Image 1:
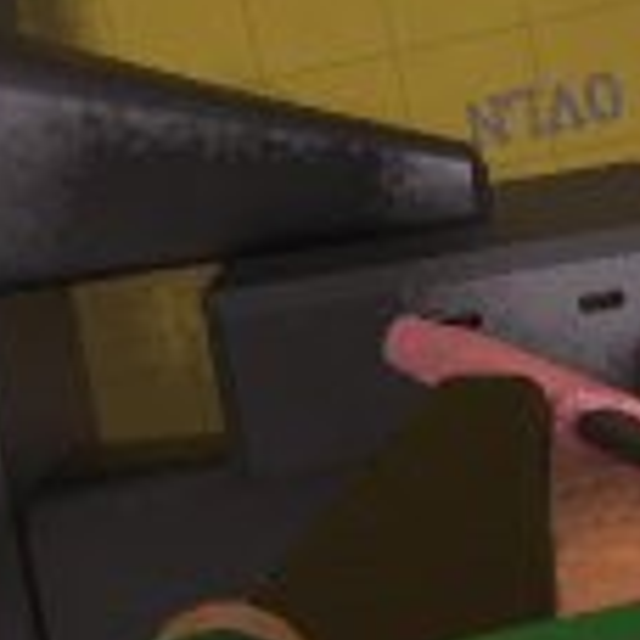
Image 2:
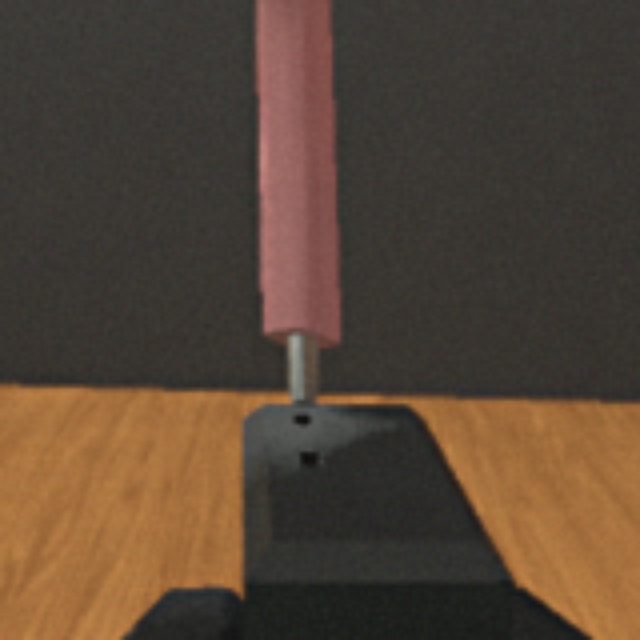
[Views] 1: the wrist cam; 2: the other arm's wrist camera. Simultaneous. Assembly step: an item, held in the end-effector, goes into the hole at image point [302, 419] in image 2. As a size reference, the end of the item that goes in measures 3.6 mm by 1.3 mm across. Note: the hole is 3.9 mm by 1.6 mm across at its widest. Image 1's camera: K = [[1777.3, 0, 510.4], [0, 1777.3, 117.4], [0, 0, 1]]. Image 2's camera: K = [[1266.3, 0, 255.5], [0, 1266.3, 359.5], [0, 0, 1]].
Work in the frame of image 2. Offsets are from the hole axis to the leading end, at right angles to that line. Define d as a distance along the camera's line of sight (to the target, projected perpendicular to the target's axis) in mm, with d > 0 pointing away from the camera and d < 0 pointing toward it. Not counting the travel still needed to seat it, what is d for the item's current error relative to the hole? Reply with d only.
-15.3
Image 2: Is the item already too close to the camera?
Yes
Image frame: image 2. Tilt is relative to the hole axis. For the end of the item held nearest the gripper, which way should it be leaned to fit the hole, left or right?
right
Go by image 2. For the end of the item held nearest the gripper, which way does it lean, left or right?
left
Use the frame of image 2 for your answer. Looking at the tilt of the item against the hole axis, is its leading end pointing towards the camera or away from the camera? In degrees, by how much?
towards, 23°
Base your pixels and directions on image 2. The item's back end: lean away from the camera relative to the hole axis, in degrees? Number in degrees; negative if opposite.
23
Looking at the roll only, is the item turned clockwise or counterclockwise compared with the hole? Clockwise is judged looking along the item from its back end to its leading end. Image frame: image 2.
clockwise
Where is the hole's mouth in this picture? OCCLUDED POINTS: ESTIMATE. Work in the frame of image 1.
(601, 301)
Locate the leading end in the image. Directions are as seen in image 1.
(412, 339)
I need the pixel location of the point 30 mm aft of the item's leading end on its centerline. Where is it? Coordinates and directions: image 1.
(572, 412)
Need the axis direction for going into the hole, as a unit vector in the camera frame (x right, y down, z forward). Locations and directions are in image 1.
[-0.01, -0.12, 0.99]
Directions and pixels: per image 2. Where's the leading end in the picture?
(304, 403)
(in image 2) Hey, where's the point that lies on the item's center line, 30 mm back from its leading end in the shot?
(295, 31)
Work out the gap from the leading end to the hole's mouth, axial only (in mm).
5.3 mm
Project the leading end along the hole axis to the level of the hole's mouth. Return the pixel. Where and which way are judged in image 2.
(304, 470)
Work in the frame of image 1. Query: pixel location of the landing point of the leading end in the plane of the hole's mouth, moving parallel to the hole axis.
(415, 323)
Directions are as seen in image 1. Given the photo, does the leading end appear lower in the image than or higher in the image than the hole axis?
lower
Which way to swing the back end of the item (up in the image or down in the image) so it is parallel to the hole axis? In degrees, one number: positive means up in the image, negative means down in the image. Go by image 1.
-4
